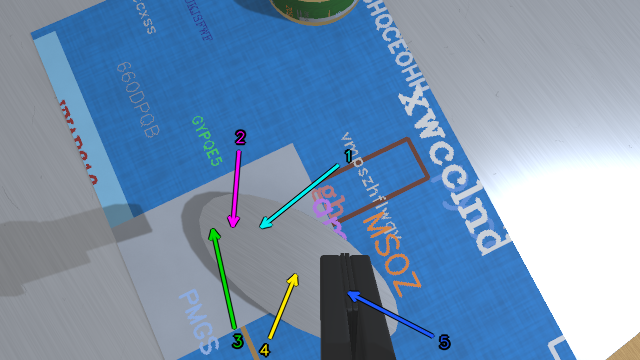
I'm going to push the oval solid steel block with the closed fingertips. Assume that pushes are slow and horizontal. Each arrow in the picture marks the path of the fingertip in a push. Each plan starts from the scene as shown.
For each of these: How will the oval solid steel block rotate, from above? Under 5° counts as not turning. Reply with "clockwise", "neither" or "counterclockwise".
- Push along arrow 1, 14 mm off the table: counterclockwise
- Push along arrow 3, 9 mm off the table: clockwise
